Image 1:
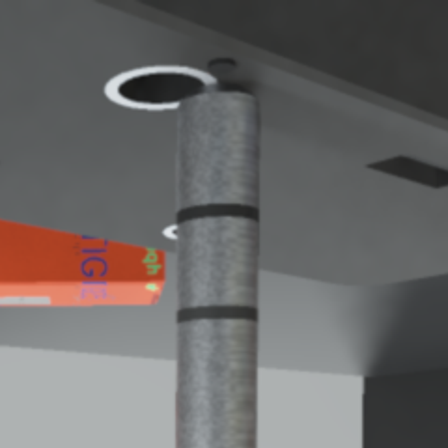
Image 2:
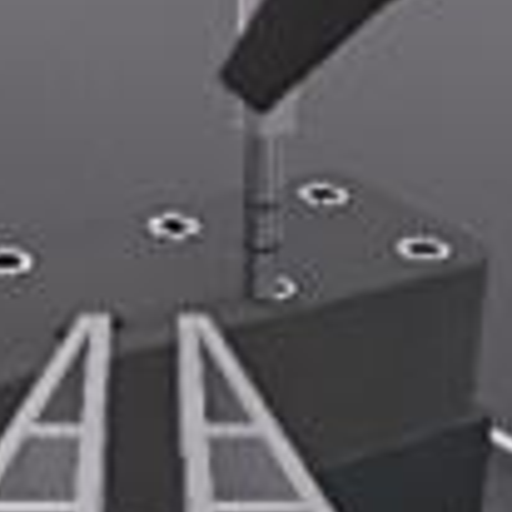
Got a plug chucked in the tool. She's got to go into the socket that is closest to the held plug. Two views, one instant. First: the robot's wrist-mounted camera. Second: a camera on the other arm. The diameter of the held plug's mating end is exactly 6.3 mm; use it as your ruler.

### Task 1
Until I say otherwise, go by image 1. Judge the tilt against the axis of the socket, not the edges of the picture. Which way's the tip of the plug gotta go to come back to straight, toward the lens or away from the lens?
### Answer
Away
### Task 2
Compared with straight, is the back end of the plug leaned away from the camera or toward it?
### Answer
Away from the camera
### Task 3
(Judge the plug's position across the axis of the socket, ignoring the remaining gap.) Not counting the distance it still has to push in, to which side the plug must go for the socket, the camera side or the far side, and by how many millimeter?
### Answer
To the camera side, 1.0 mm.
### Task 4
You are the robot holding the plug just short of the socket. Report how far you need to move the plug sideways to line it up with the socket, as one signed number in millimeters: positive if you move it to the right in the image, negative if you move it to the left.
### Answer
-4.3 mm
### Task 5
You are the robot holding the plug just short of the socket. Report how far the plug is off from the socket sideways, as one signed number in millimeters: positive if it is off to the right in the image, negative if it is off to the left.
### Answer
+4.3 mm
